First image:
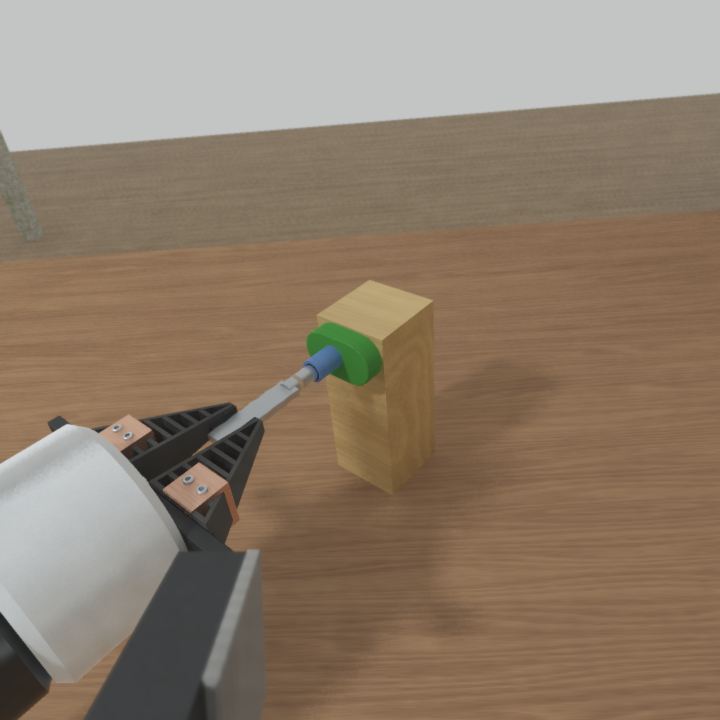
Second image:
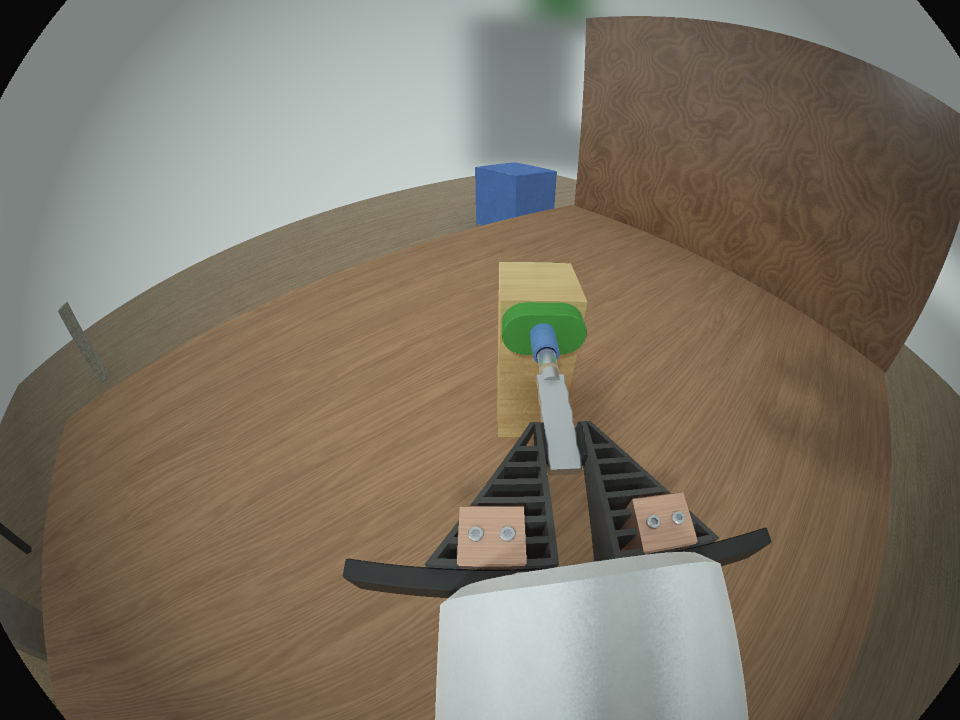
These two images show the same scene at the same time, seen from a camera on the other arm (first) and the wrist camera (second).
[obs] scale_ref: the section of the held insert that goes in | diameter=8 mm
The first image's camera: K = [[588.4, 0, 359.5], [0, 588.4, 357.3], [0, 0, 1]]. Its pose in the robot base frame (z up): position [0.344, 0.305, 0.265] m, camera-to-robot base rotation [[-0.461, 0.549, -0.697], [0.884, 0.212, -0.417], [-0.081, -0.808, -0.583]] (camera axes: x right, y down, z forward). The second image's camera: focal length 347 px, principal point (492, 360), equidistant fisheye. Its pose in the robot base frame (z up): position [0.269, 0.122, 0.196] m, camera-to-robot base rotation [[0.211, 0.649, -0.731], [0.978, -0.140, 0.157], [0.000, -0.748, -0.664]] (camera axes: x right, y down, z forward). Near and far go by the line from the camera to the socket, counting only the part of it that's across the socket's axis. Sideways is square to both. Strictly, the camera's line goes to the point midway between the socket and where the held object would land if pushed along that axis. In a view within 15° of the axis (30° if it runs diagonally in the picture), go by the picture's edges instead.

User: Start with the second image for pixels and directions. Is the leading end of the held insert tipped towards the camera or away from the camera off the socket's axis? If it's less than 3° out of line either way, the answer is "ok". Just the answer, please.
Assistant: ok

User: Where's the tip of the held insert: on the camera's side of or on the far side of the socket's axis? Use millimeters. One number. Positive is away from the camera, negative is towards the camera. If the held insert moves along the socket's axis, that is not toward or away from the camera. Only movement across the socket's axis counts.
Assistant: 0.0
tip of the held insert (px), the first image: (311, 372)
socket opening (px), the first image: (311, 371)
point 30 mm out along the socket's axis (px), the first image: (266, 405)
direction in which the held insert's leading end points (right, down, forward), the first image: [0.64, -0.49, 0.59]
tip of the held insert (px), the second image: (546, 355)
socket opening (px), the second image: (546, 354)
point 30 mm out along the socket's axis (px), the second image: (555, 406)
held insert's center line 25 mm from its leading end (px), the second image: (553, 397)
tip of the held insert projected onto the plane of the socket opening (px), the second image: (546, 354)
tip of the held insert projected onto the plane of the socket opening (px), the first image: (311, 371)
